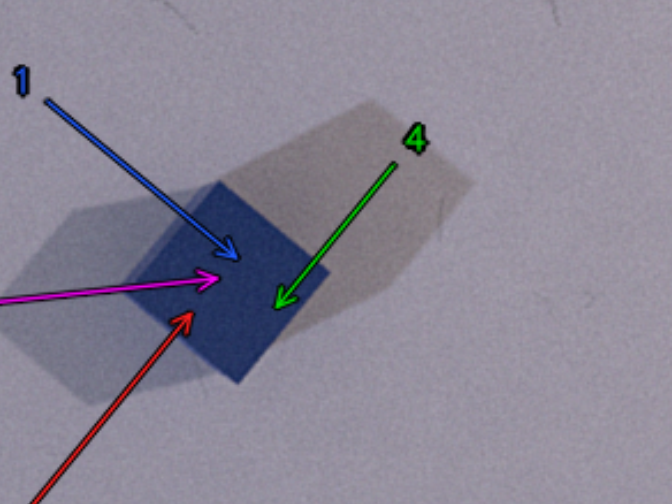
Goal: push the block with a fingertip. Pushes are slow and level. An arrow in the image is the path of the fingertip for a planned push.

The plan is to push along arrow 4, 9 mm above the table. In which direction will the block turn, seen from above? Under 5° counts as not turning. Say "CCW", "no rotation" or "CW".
CW

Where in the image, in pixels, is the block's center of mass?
(218, 280)

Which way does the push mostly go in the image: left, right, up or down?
down

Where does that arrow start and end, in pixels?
From (393, 164) to (277, 306)
